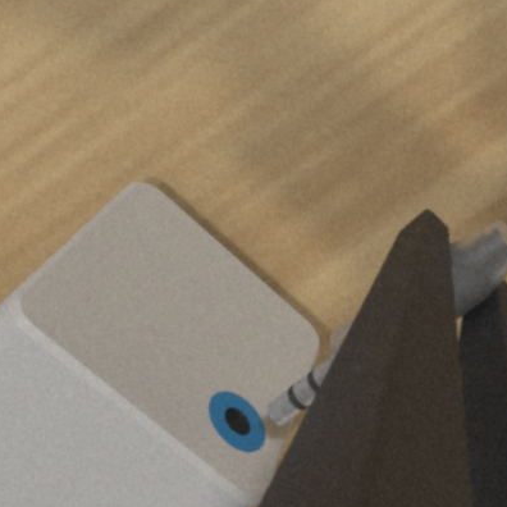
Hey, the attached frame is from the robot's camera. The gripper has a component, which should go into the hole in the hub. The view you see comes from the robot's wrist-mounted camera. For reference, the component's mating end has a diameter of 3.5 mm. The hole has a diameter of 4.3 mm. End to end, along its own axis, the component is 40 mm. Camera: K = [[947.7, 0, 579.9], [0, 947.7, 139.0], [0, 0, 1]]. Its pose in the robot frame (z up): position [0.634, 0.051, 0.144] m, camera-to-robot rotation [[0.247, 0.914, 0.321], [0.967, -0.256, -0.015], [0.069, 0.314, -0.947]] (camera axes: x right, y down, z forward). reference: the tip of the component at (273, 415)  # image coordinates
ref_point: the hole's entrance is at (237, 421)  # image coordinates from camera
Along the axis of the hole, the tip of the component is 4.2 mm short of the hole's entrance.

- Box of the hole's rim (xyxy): [224, 407, 250, 435]
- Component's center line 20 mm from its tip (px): (388, 330)
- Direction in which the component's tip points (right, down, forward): [-0.78, 0.59, 0.18]
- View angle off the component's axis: 56°
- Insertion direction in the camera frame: [-0.76, 0.64, 0.16]
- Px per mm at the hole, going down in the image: 7.6
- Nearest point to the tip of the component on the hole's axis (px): (259, 402)
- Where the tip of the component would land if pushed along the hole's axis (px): (251, 434)
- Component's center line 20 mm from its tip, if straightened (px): (384, 322)
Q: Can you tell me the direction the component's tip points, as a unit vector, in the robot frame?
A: [0.41, -0.91, -0.04]
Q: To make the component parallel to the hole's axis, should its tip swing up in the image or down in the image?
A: Down
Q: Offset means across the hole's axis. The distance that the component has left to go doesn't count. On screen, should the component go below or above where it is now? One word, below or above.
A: above
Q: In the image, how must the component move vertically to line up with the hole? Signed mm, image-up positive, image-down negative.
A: +2.5 mm
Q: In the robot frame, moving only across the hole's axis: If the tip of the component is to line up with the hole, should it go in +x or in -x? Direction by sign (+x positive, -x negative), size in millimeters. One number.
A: -2.3
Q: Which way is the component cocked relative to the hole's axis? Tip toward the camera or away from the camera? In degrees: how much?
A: 1° away
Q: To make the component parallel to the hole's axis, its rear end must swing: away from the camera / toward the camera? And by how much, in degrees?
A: 1° away
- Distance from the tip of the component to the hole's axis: 2.6 mm
